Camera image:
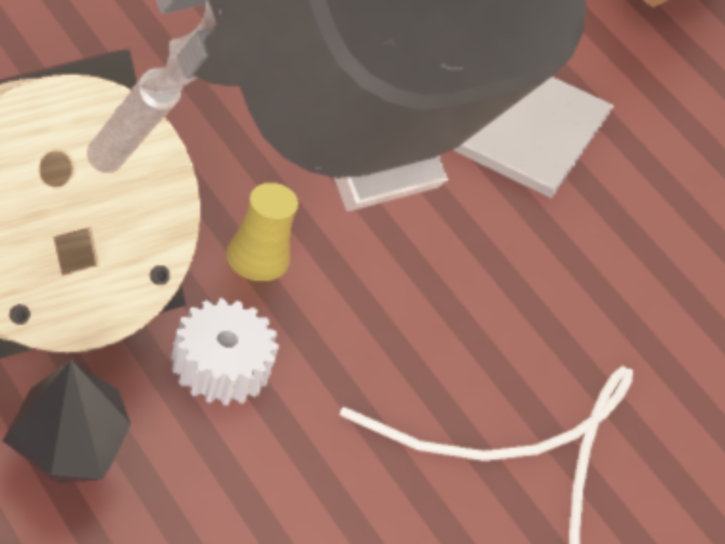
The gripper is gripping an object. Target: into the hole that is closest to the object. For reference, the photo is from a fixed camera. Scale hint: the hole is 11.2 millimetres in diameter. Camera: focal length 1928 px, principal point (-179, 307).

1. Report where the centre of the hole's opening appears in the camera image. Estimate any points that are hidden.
(57, 169)
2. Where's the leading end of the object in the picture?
(104, 155)
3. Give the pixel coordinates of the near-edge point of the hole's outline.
(40, 168)
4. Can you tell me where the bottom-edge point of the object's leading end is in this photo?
(105, 170)
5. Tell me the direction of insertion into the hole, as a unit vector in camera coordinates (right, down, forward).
[-0.22, -0.08, 0.97]
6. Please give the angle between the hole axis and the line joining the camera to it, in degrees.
20 degrees
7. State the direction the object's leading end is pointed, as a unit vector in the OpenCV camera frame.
[-0.13, 0.26, 0.96]
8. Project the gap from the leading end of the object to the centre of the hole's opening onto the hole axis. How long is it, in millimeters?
43 mm
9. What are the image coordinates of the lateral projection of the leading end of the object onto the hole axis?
(109, 170)
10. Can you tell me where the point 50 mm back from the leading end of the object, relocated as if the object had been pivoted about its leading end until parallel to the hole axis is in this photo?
(176, 156)
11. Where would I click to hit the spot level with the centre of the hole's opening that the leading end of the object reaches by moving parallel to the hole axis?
(53, 155)
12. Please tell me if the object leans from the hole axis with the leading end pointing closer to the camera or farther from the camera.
farther
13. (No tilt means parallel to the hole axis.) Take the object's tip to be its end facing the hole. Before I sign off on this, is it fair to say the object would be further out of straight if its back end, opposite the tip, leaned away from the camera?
No
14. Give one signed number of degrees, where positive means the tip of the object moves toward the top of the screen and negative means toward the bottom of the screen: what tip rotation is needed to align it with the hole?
19
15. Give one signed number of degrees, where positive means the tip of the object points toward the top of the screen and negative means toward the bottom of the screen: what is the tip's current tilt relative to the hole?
-19
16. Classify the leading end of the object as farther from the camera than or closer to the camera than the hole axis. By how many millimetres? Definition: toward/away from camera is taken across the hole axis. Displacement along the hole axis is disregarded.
closer, 2 mm
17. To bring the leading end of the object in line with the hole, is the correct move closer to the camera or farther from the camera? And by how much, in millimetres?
farther, 2 mm
